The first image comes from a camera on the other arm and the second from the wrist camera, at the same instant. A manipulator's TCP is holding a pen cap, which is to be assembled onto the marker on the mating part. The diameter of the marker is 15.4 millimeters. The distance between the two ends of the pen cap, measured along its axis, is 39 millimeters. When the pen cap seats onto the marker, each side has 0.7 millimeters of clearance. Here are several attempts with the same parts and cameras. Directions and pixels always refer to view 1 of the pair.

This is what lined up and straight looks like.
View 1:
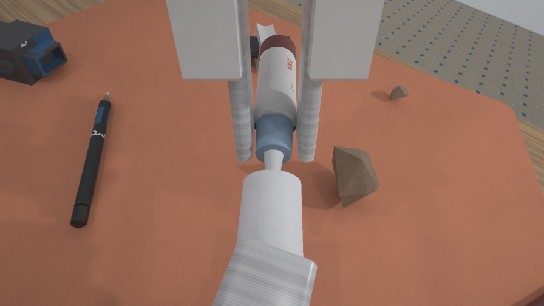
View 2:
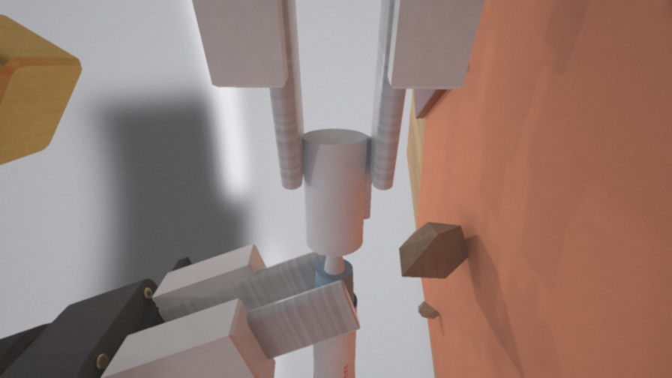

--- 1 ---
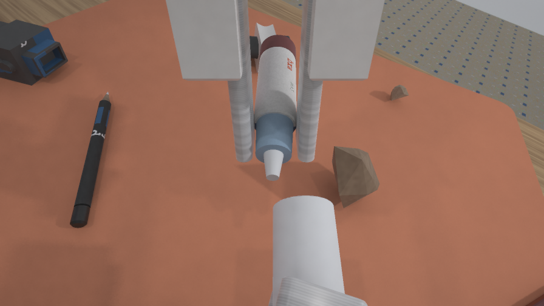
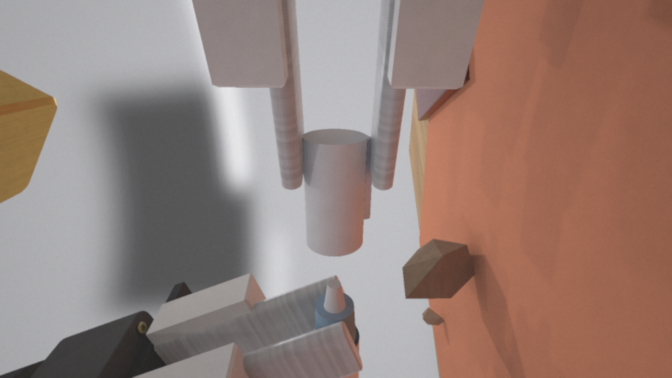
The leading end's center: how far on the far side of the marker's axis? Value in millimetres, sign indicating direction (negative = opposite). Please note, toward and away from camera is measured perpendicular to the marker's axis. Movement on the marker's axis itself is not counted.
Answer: 1.6

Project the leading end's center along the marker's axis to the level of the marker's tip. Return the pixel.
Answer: (302, 180)

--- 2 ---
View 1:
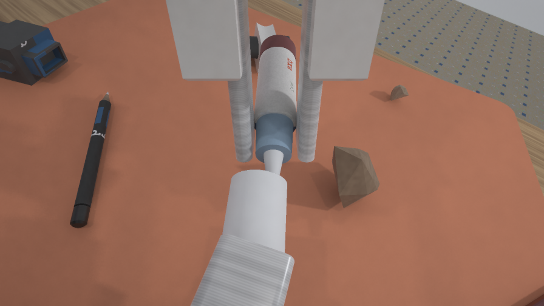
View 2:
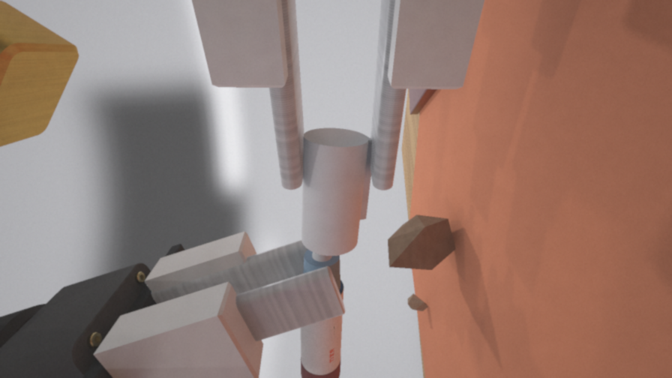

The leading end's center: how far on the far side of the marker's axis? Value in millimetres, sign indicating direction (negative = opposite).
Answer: 2.7

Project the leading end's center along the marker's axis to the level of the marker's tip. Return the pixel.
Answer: (259, 180)

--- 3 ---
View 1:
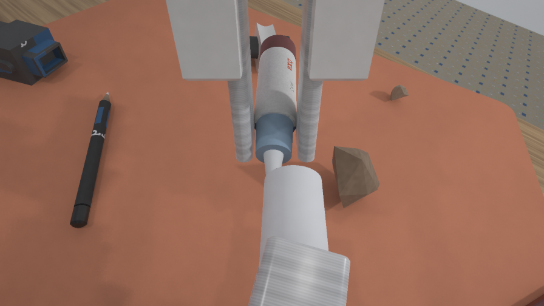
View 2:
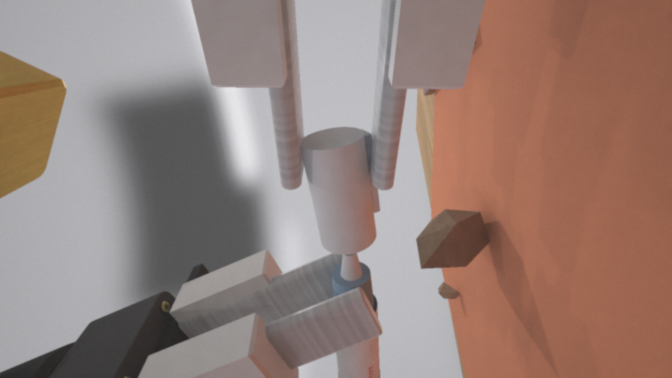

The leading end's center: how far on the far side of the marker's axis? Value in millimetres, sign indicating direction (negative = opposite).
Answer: 0.7

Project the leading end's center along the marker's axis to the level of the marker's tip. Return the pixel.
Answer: (292, 179)

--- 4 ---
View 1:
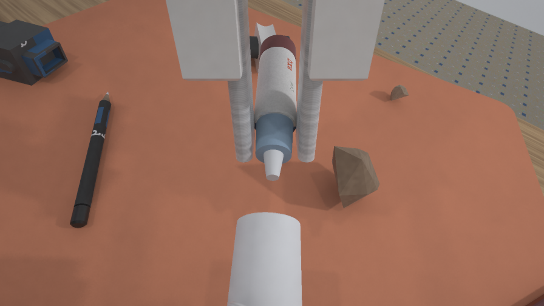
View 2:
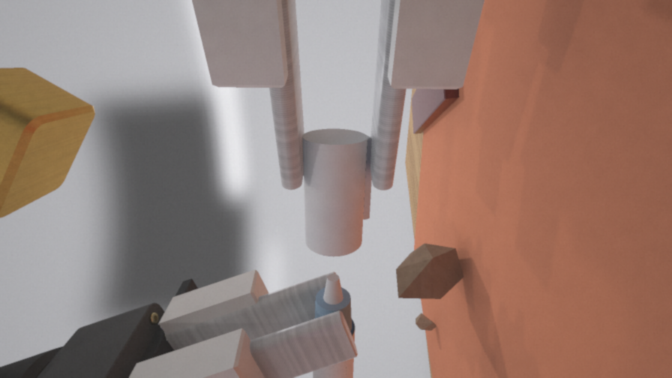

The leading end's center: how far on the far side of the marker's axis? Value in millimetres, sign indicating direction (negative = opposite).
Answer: 0.1

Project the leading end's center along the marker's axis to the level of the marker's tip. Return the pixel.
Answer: (270, 177)
